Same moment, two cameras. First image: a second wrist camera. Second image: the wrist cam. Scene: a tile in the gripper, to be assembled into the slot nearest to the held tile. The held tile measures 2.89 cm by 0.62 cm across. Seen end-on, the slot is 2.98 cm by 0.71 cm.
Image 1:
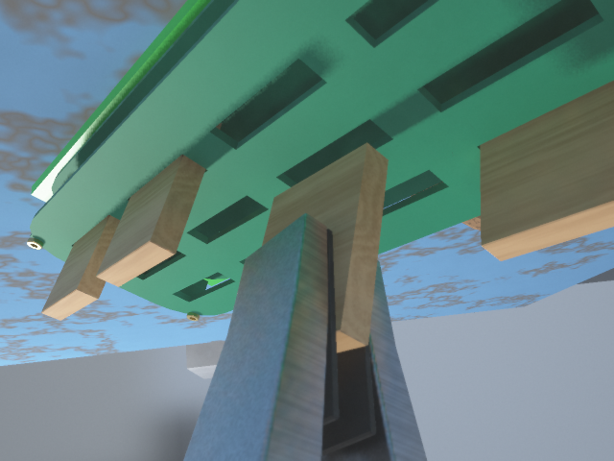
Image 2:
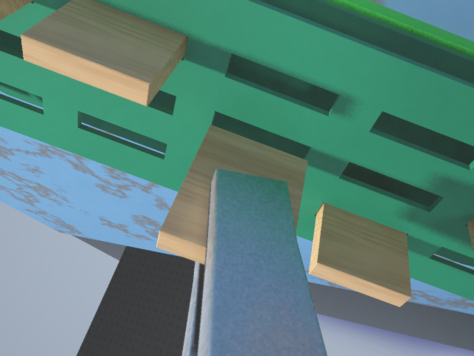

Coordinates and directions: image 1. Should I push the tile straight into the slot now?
Yes. It's lined up and straight, so guide it straight in.
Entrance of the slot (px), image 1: x=330, y=159
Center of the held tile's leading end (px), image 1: x=327, y=179
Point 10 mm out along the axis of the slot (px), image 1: x=323, y=195
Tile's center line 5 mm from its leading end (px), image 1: x=323, y=197
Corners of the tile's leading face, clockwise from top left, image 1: x=274, y=196, x=367, y=141, x=388, y=159, x=294, y=210
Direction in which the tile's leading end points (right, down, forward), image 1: [0.15, -0.82, 0.55]
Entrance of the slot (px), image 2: x=259, y=138
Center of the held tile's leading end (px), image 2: x=256, y=150
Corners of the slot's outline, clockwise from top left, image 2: x=214, y=110, x=311, y=147, x=302, y=164, x=209, y=129
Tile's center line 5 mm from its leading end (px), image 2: x=252, y=161
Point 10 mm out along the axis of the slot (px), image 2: x=252, y=159
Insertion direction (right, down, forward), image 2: [0.22, -0.66, 0.71]
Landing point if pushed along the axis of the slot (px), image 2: x=260, y=138
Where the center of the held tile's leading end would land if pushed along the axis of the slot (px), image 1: x=331, y=159
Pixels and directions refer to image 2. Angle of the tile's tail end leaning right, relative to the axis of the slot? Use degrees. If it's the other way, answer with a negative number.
0.4
